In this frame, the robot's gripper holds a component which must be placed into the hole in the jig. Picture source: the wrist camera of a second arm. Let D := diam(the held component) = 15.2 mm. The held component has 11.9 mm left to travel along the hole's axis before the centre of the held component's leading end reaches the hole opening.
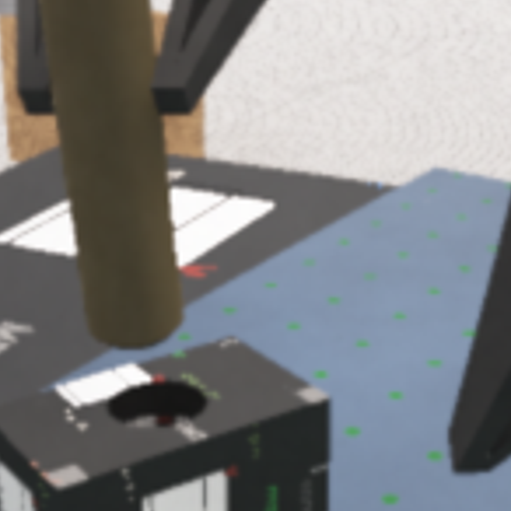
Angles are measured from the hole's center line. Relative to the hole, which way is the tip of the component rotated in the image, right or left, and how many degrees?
Right, 4 degrees

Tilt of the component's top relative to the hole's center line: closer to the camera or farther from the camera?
Closer
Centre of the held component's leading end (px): (137, 331)
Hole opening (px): (156, 403)
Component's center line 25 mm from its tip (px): (117, 184)
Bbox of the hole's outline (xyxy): [106, 380, 207, 427]
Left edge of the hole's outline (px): (106, 406)
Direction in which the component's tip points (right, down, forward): [0.06, 0.81, 0.58]
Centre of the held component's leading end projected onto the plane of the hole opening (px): (141, 399)
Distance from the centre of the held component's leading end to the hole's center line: 2.8 mm
